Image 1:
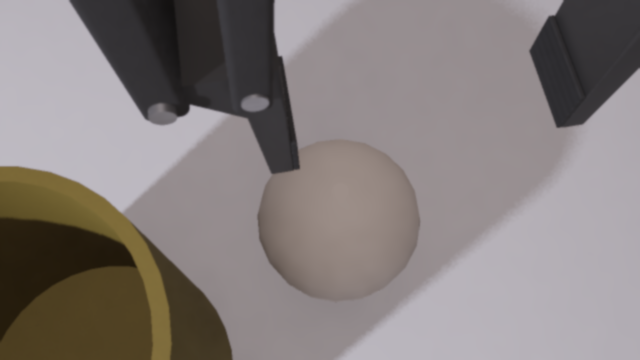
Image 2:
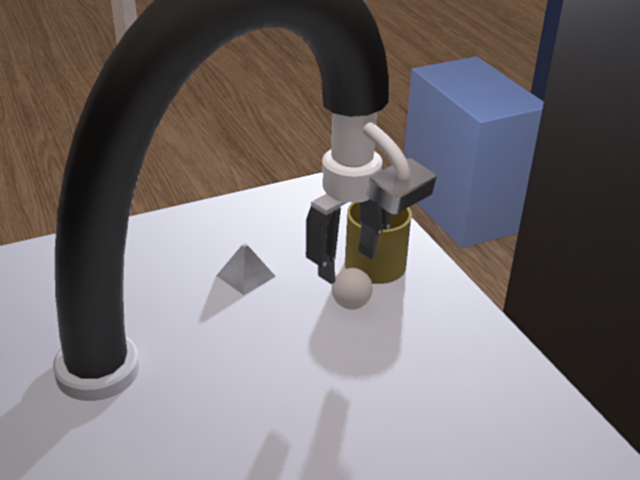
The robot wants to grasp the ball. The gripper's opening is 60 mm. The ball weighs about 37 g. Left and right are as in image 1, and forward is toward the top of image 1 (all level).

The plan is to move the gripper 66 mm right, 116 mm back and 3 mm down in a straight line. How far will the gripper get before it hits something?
All the way
